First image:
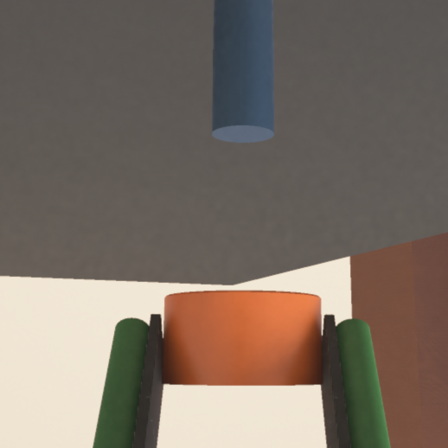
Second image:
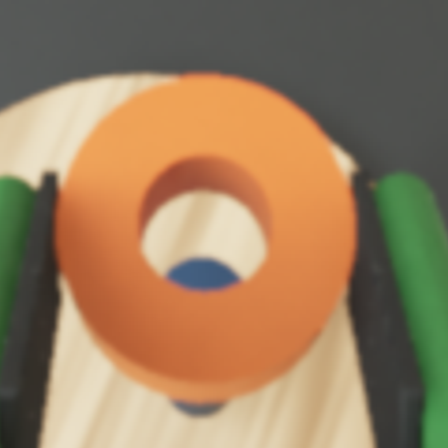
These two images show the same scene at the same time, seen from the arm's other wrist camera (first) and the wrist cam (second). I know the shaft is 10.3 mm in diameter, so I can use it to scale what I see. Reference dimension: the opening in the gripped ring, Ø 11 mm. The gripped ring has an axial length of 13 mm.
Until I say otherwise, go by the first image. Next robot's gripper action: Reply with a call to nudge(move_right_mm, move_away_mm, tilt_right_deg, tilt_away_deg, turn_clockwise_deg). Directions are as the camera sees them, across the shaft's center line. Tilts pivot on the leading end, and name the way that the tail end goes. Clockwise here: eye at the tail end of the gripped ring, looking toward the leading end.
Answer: nudge(-0.1, 0.0, 0, 0, 0)
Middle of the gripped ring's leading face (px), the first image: x=242, y=296
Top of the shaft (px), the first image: x=242, y=134
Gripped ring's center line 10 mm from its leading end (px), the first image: x=242, y=363
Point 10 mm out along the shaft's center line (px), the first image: x=242, y=193
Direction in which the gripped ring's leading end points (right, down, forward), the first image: [0.00, -0.96, 0.28]
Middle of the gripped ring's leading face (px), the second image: x=203, y=254
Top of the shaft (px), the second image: x=202, y=306
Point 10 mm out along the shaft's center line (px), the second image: x=203, y=288
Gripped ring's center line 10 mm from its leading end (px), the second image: x=204, y=229
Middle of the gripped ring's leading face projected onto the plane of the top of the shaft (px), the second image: x=201, y=306
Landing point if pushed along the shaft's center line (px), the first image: x=243, y=134
